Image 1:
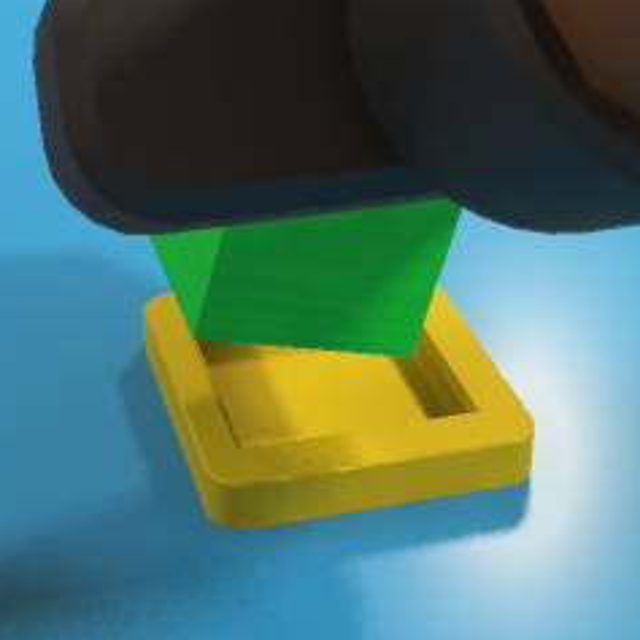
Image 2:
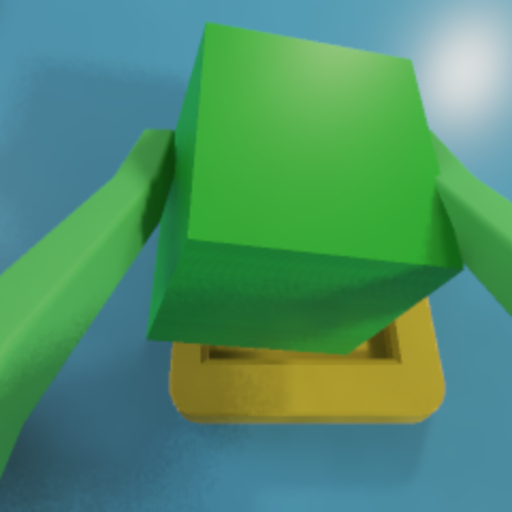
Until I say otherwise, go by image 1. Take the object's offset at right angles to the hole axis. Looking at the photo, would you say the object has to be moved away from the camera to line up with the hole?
Yes
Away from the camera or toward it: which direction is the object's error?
Toward the camera.
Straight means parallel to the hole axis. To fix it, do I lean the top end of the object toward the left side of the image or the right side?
Left side
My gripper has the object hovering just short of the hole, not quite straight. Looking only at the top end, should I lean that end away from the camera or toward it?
Toward the camera.
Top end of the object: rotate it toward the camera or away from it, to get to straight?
Toward
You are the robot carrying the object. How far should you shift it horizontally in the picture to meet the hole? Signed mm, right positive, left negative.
+14 mm
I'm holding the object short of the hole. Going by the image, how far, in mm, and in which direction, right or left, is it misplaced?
14 mm, left
